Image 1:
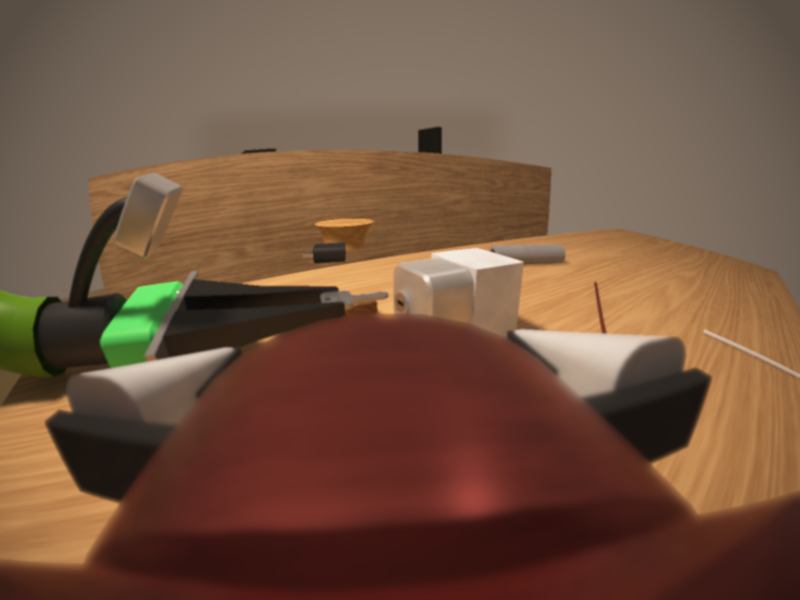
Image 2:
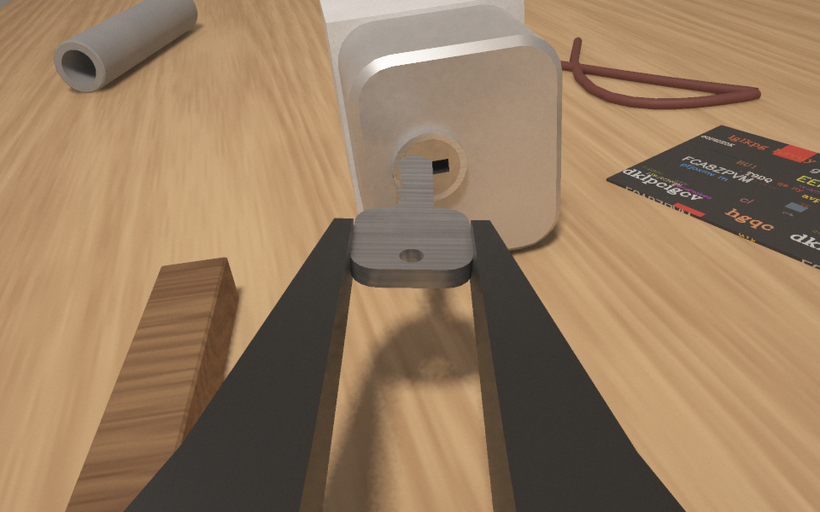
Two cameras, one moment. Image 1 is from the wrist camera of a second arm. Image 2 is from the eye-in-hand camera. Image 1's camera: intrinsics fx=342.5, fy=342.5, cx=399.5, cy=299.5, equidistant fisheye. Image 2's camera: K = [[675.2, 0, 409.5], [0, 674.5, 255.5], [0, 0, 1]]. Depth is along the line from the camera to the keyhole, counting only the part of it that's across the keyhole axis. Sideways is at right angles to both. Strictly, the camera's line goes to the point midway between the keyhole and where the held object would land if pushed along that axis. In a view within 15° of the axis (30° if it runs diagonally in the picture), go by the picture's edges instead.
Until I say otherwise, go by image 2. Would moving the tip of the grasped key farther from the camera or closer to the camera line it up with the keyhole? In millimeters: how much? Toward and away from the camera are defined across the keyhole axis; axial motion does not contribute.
6.8 mm farther
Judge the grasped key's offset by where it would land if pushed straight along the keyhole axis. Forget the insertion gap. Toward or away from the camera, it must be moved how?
Away from the camera
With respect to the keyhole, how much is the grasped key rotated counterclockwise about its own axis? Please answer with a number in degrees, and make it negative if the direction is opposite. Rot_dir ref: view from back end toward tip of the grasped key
-7
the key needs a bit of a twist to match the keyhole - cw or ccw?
ccw
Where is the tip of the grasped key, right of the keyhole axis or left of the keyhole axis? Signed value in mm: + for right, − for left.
-2.8
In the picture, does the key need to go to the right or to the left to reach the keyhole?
It needs to go to the right.
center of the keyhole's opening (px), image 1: [400, 303]
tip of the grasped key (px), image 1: [388, 294]
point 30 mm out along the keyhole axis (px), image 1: [358, 311]
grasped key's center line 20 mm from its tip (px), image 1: [358, 298]
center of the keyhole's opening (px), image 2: [430, 168]
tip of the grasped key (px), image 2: [412, 160]
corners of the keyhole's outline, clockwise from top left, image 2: [410, 164], [448, 158], [449, 171], [412, 178]
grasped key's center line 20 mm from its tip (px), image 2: [412, 205]
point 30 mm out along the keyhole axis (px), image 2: [460, 233]
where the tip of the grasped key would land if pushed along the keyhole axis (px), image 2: [407, 148]
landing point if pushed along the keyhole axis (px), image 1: [397, 292]
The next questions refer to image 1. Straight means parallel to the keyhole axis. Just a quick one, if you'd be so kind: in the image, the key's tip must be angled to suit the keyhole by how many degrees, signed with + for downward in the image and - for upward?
-4°
